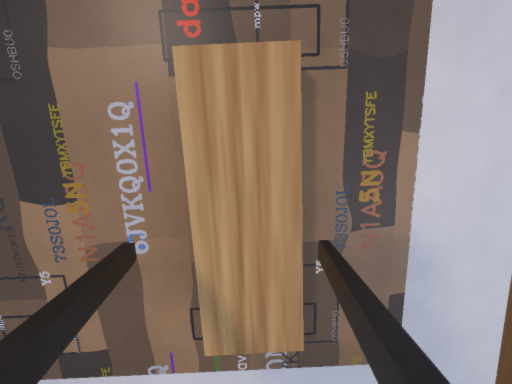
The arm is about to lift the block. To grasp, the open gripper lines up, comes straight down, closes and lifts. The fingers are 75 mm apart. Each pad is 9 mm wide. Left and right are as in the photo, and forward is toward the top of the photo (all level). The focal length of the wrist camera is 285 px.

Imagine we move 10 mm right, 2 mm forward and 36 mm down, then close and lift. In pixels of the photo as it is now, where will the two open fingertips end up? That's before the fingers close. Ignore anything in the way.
(180, 217) and (321, 215)

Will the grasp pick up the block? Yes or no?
Yes
